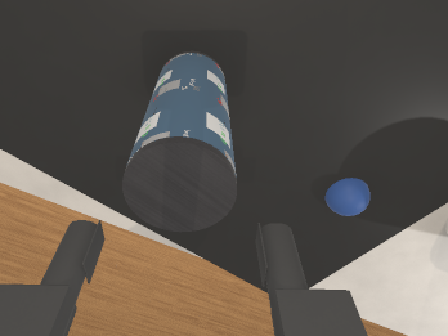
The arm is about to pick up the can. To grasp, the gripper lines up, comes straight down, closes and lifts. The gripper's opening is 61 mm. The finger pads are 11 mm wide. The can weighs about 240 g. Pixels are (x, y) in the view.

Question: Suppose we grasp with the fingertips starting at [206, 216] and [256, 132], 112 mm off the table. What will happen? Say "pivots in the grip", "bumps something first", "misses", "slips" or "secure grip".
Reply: slips
